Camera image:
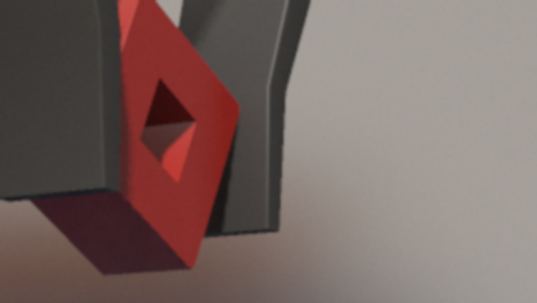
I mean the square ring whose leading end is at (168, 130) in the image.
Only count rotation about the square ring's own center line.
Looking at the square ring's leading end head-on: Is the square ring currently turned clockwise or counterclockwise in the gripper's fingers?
clockwise

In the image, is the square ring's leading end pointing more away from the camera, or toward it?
toward

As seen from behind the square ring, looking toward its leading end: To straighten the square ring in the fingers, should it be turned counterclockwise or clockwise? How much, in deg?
25.5 degrees clockwise
